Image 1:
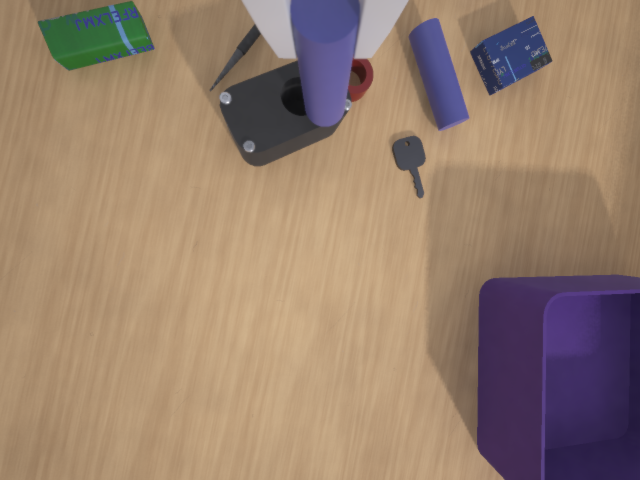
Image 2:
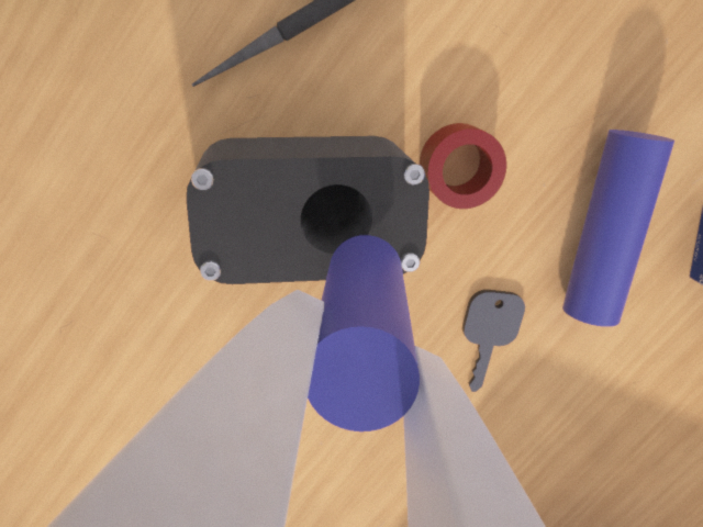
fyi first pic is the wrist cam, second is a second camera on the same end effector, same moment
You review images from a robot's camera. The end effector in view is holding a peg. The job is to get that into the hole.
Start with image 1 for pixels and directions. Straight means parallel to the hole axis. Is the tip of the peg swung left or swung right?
It's swung right.

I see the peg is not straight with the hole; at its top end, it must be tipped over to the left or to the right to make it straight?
It must be tipped to the right.

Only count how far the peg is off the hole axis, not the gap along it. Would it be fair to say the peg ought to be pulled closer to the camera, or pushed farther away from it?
pushed

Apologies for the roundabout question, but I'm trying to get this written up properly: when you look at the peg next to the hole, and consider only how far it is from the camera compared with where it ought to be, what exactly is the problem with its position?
It's too close to the camera

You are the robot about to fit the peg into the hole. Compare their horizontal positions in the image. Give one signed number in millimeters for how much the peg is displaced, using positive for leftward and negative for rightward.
-15.4 mm
